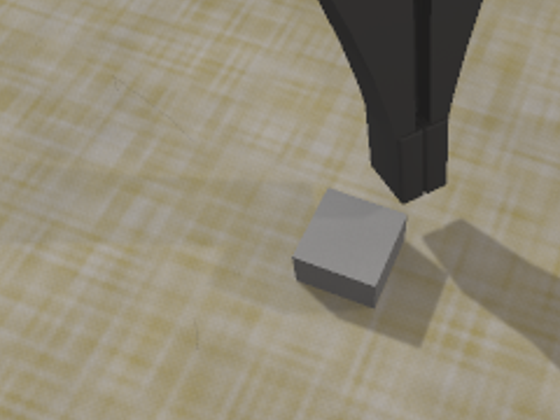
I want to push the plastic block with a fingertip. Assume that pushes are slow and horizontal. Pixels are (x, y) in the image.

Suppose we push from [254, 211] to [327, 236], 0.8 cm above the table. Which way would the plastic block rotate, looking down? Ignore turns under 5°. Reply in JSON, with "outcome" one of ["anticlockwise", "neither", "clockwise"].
{"outcome": "neither"}
